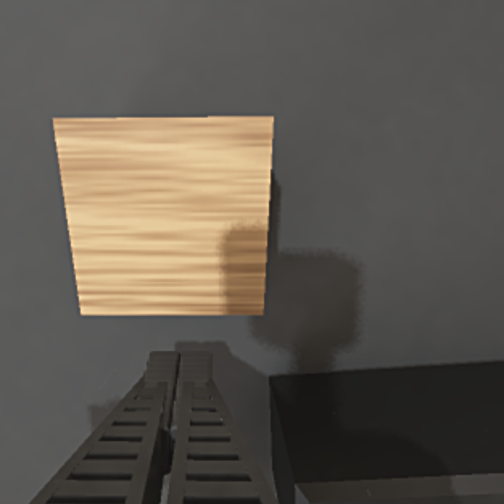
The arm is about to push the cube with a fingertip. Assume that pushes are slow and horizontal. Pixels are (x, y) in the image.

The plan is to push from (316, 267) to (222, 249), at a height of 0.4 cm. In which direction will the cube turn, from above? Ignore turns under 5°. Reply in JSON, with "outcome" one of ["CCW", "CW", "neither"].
{"outcome": "CW"}
